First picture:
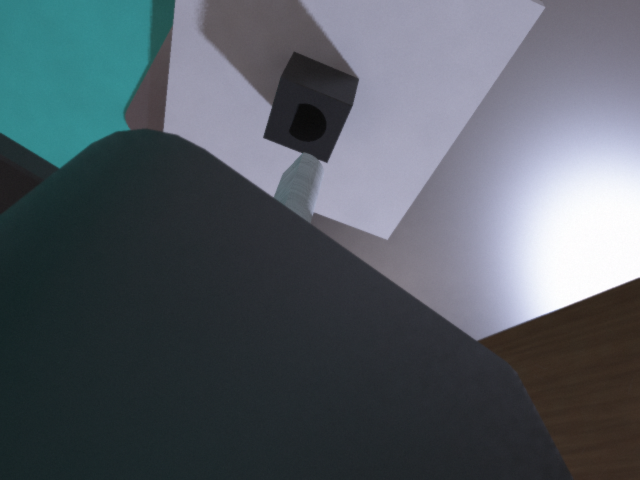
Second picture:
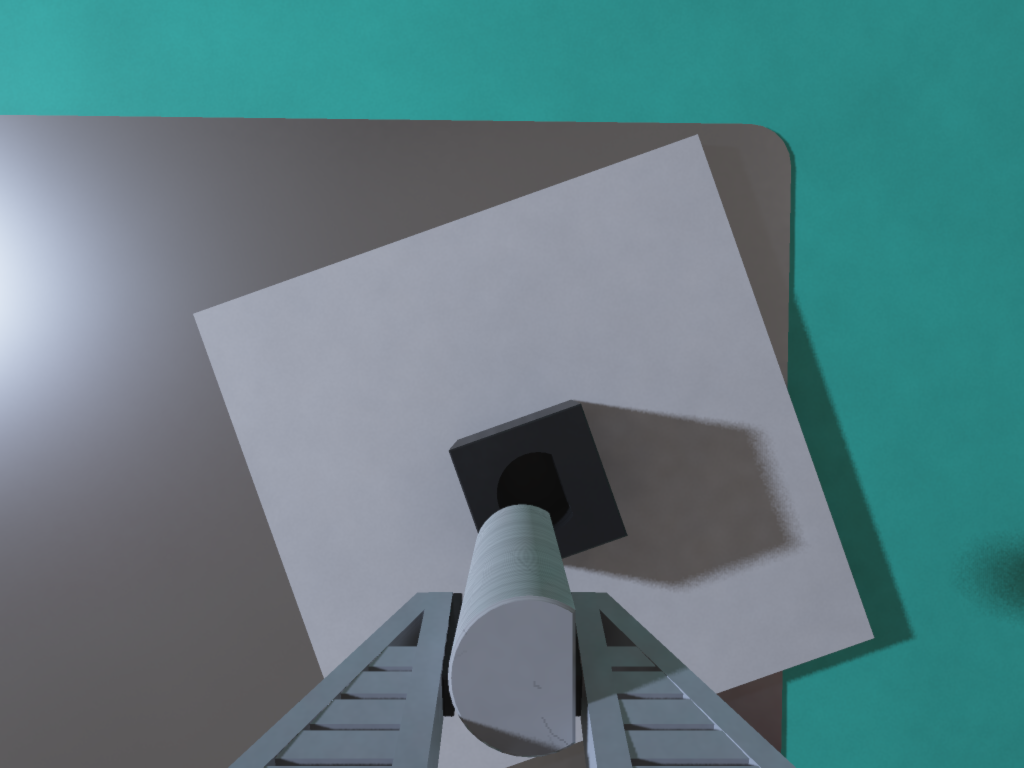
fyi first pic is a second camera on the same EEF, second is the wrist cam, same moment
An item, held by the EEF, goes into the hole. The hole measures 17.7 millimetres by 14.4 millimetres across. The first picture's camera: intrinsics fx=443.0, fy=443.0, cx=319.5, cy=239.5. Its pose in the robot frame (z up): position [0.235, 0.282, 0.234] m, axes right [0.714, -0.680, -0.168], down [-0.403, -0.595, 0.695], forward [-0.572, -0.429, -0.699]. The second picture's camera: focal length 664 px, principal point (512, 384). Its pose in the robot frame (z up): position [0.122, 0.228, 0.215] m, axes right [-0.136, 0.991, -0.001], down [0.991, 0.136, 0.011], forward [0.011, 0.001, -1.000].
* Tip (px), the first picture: (302, 170)
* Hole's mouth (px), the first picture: (305, 123)
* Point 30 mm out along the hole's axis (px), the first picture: (289, 165)
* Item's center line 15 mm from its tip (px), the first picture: (294, 196)
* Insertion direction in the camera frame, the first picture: [0.17, -0.69, 0.70]
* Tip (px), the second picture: (522, 551)
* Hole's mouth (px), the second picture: (538, 493)
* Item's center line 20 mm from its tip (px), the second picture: (524, 590)
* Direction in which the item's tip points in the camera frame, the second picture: [0.00, -0.01, 1.00]
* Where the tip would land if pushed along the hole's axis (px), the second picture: (519, 510)
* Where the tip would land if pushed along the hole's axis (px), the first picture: (318, 123)
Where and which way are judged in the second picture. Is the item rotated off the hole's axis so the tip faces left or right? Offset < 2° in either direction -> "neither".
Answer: neither
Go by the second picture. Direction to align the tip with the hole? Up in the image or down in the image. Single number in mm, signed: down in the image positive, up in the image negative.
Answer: -4
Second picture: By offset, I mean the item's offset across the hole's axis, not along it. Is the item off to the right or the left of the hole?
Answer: It's off to the left.
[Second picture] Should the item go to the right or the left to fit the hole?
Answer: It should go to the right.
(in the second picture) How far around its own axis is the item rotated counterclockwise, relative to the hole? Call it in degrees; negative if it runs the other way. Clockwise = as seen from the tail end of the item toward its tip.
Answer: -20
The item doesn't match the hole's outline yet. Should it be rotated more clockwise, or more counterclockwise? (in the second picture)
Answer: It should be rotated more counterclockwise.
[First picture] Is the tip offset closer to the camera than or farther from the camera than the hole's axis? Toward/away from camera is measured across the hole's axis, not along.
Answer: Closer
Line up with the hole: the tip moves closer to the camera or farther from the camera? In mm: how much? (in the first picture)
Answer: 2 mm farther
